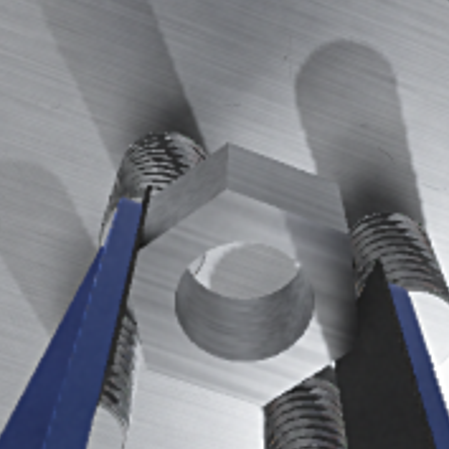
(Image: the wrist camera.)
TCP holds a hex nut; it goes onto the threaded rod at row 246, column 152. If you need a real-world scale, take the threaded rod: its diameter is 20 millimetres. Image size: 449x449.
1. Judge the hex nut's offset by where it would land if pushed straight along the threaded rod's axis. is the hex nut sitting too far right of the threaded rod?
yes
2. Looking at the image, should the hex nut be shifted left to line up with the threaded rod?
Yes
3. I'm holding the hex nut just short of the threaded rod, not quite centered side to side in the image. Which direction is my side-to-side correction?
Leftward.
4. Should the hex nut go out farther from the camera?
Yes
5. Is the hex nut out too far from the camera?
No
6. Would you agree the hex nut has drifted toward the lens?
Yes
